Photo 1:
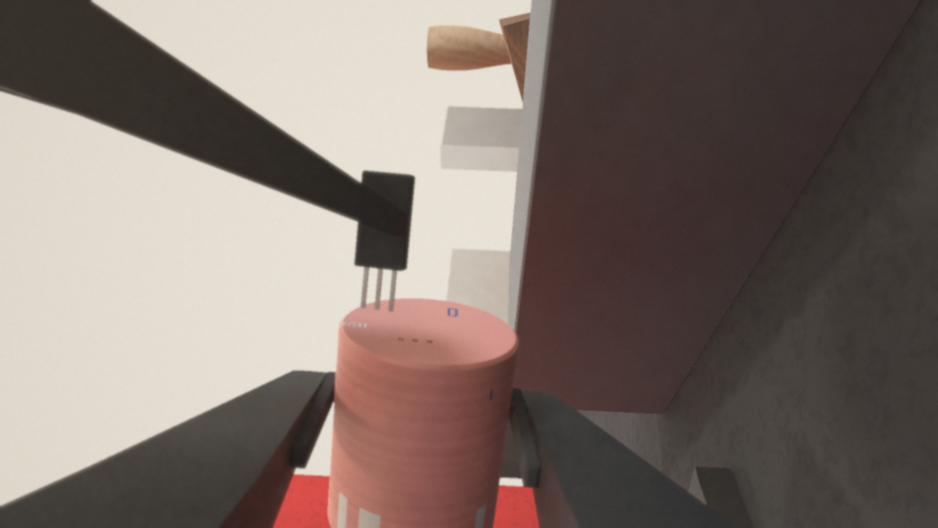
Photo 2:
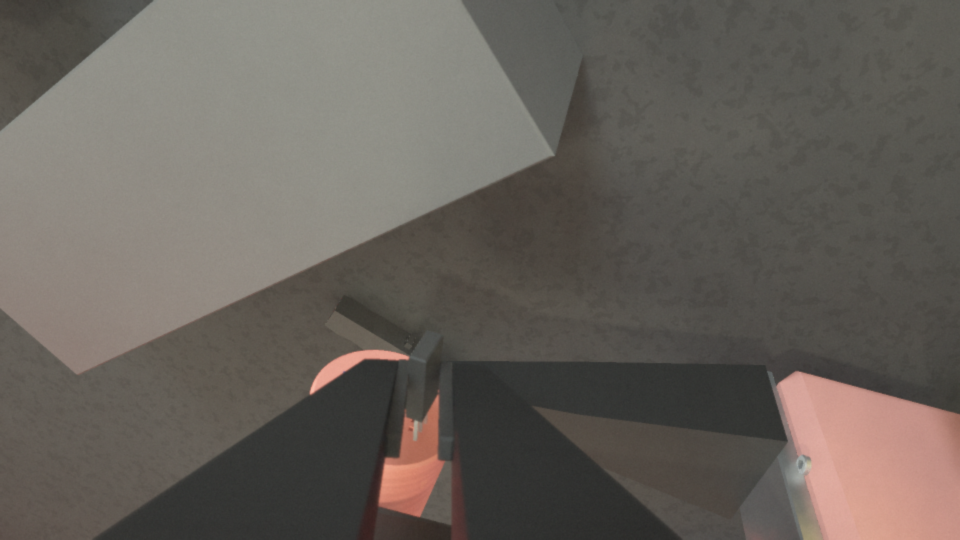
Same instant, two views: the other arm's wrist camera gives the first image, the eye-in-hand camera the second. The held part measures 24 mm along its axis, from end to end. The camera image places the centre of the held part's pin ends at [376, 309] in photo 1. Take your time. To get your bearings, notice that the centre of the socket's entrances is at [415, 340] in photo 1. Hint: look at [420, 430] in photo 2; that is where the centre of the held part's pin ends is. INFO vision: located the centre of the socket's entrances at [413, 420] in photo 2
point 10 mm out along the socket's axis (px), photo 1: [420, 287]
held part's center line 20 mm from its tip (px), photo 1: [387, 195]
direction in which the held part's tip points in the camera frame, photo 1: [-0.10, 0.99, 0.07]
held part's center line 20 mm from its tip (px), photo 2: [425, 360]
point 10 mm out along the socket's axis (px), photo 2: [425, 390]
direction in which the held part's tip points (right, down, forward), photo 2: [-0.10, 0.81, 0.58]
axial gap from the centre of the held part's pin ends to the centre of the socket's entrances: 6 mm
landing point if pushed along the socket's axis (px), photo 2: [413, 447]
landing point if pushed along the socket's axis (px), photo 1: [374, 340]
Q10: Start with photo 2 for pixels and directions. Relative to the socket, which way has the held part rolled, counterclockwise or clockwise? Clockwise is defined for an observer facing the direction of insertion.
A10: clockwise
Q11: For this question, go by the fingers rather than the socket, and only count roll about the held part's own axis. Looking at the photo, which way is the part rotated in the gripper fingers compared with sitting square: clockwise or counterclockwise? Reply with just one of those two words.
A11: clockwise
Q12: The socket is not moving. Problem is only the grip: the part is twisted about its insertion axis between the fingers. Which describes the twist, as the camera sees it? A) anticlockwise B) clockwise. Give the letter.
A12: B
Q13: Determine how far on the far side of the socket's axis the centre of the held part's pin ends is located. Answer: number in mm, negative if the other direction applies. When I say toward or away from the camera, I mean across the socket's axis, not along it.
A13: -7
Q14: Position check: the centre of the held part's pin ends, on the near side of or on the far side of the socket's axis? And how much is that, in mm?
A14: near side, 7 mm
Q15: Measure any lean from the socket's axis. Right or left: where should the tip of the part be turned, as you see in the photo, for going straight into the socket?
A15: left
